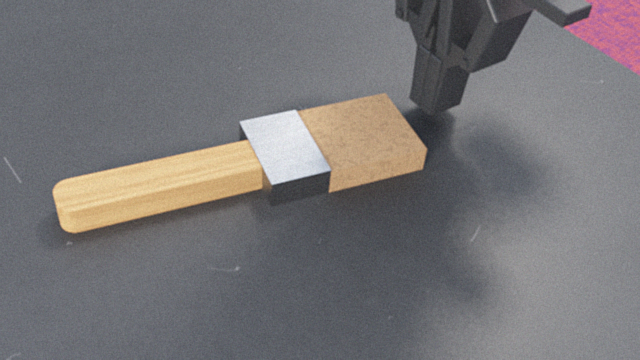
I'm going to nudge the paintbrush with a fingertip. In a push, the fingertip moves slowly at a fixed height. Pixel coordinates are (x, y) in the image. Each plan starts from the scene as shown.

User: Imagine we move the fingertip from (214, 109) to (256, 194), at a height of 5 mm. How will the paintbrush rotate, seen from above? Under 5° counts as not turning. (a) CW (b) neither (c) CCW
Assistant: c

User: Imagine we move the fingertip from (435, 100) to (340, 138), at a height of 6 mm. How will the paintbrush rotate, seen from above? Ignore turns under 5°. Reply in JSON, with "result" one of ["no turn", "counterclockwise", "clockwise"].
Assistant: {"result": "no turn"}

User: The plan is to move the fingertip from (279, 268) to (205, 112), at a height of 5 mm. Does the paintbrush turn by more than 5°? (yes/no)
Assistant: yes

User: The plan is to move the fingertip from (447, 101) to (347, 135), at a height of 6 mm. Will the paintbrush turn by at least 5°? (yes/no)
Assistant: no

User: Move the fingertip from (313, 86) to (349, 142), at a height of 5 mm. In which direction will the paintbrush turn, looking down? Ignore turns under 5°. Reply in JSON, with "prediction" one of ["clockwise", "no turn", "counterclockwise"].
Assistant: {"prediction": "clockwise"}

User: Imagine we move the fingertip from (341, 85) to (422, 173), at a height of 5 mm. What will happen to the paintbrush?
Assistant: It slides, and turns clockwise by about 35° (seen from above).
